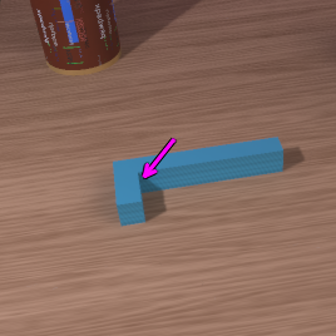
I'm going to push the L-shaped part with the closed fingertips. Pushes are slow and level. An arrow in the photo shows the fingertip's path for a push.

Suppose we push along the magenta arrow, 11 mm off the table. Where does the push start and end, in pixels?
From [173, 140] to [144, 176]

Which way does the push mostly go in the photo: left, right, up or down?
down

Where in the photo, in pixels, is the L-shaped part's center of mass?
[185, 172]

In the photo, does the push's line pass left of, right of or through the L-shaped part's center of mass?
Left of it

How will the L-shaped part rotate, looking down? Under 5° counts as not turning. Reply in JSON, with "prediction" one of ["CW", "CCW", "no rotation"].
{"prediction": "CCW"}
